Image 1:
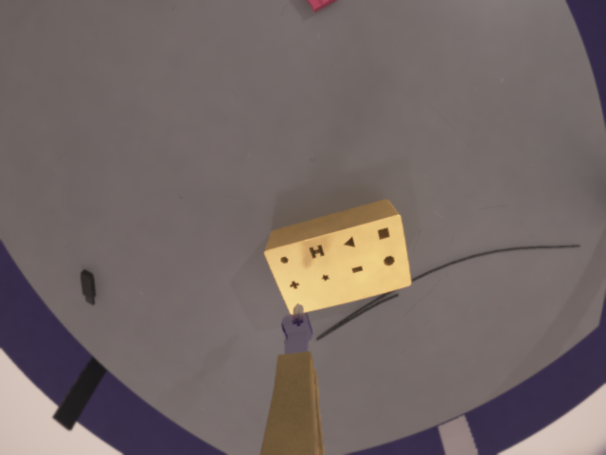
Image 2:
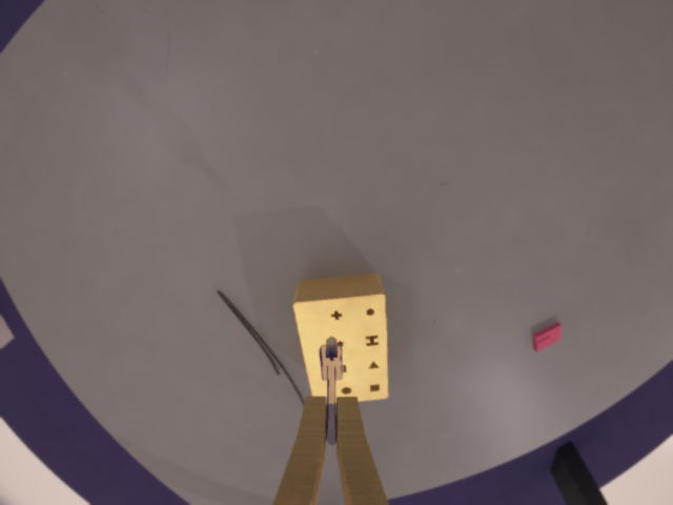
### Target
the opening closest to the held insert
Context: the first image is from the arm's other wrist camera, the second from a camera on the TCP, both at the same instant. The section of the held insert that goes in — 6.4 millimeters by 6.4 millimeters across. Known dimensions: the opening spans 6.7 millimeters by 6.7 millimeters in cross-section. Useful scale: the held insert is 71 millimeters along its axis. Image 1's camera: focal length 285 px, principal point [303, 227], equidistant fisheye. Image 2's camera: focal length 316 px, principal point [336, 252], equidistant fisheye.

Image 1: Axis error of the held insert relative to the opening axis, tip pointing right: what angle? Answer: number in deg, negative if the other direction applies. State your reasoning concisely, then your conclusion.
Tip at [298, 305]
30 mm back along its center line: [296, 337]
If it were straight, that would be at [296, 337]
The difference has a component of 0.6 px right
At about 1.75 px/mm, that's 0.6 / 1.75 = 0.3 mm
Its back end leans asin(0.3 / 30) = 1° that way, so its tip points left
Final answer: -1
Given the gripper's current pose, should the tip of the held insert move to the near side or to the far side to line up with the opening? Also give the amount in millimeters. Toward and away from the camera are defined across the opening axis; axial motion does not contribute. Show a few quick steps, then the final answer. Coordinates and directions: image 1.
Image 1: tip at [298, 305], opening at [294, 285]
Image 2: tip at [331, 338], opening at [336, 315]
Let g be the gap along the axis, d the offset away from image 1's camera, and s the offset to the right in image 1
s ≈ 4.2 mm
In image 1 it looks 13.0 mm out along the axis: 0.58 g + 0.81 d - 0.01 s = 13.0
In image 2 it looks 13.5 mm out along the axis: 0.53 g - 0.24 d + 0.82 s = 13.5
Solving: g = 19.8 mm, d = 1.9 mm
Final answer: Near side, 1.9 mm
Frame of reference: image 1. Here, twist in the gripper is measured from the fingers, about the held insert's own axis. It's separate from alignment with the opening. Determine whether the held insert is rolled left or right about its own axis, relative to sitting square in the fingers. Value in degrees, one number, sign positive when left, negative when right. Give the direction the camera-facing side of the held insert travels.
4
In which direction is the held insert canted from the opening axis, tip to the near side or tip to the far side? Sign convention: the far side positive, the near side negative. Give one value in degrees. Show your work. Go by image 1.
If it were straight, the held insert would be seen about 39° from end-on
It's seen about 39° from end-on
Its back end leans 39 - 39 = 0°
Final answer: 0
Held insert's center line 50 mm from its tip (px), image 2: [331, 401]
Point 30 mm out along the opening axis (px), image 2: [336, 343]
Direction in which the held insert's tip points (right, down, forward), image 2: [-0.01, -0.36, 0.93]
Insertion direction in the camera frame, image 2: [0.00, -0.35, 0.94]
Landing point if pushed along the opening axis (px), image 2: [332, 320]
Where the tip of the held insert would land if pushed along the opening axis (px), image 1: [300, 287]
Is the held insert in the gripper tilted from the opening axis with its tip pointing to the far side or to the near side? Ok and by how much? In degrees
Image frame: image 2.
Near side, 1°
